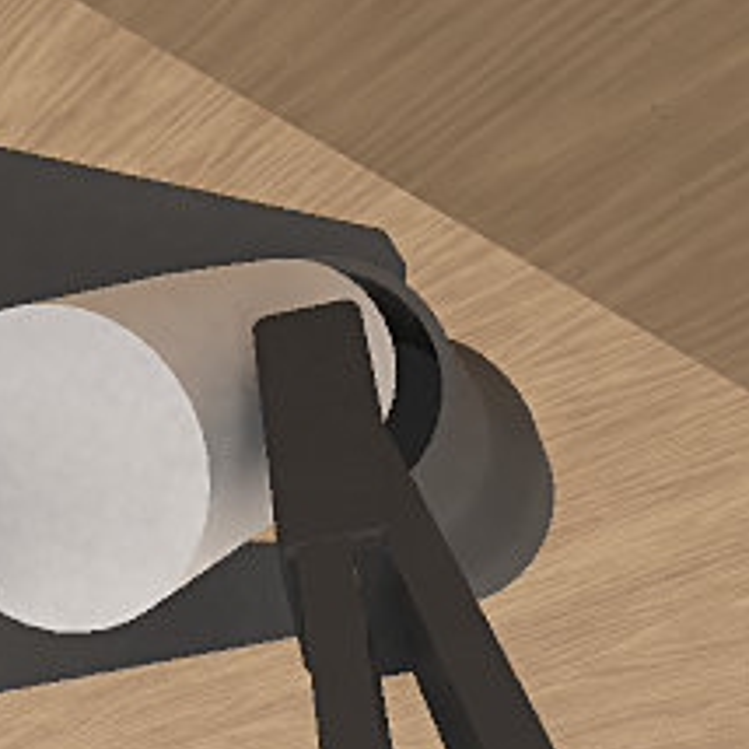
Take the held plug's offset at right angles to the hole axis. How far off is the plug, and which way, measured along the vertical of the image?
1.3 mm toward the top

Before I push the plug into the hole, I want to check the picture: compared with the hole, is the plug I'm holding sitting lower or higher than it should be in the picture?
higher

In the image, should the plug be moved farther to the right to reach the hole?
Yes

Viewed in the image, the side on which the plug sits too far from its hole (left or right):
Left

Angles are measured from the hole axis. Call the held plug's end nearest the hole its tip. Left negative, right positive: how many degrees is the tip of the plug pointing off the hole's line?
13°

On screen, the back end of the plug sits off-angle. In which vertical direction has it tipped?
Down

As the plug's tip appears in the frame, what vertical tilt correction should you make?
Tip tilted down
